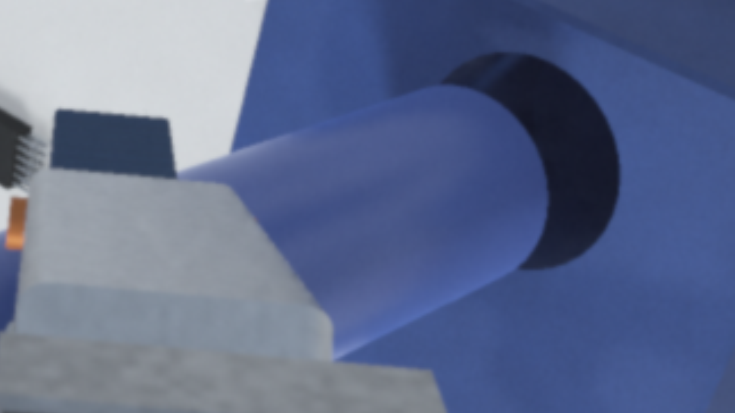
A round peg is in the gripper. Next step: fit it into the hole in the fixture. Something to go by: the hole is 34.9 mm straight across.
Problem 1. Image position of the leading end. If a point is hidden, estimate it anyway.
(462, 181)
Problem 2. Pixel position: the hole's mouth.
(514, 162)
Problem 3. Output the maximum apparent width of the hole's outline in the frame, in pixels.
225
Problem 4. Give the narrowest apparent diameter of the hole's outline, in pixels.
192
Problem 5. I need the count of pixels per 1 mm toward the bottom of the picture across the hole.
6.5
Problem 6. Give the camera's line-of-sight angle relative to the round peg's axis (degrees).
36
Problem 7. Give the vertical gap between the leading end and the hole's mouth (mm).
6.6
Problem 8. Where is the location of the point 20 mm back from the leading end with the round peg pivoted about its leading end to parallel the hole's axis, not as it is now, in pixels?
(387, 212)
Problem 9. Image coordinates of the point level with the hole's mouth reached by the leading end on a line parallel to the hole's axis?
(485, 172)
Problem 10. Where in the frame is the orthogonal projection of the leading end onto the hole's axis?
(491, 171)
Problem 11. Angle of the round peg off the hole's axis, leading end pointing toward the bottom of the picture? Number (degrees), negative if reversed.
0
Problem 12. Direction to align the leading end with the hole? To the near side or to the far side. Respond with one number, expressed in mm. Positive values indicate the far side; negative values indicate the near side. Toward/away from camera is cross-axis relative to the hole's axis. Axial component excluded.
-5.6
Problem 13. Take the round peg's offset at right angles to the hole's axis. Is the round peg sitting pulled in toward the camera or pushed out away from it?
Pushed out away from the camera, 5.6 mm.
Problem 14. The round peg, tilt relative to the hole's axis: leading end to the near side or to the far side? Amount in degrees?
0 deg
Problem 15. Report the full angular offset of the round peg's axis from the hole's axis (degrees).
0
